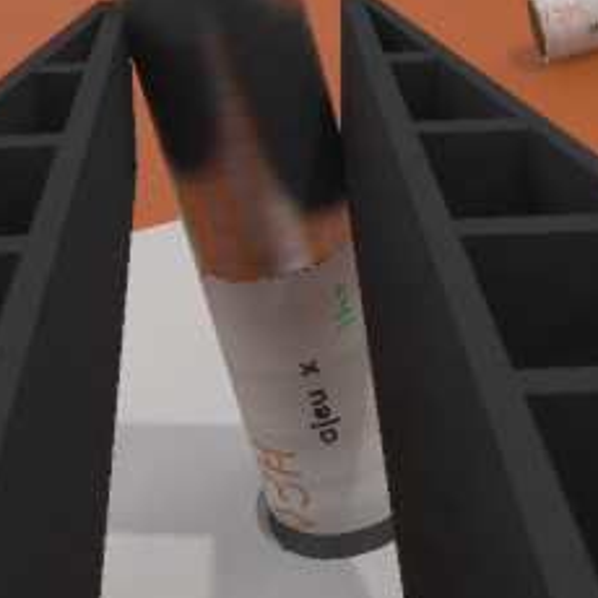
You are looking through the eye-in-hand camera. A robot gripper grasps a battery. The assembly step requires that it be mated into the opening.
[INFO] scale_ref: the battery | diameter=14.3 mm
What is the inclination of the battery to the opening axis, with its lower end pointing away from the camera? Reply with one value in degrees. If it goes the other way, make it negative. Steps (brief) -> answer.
If it were straight, the battery would be seen about 52° from end-on
It's seen about 53° from end-on
Its top leans 53 - 52 = 1° away from the camera, so its lower end points towards the camera
So: -1
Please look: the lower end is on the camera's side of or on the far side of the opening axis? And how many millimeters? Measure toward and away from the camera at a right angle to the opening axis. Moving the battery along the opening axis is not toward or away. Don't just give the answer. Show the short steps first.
Lower end at (347, 479), opening at (348, 488)
Gap along the axis ≈ 0.3 mm
Pushed straight in, it lands at (347, 481)
Its miss has a component of 6.4 px away from the camera
Scale that way ≈ 7.57 px/mm
Offset = 6.4 / 7.57 = 0.8 mm
So: Far side, 0.8 mm
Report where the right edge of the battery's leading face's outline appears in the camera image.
(425, 454)
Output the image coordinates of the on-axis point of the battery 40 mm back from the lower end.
(229, 65)
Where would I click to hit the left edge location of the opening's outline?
(265, 514)
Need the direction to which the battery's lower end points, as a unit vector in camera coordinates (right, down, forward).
[0.24, 0.93, 0.28]
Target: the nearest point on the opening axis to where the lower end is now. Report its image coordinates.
(348, 485)
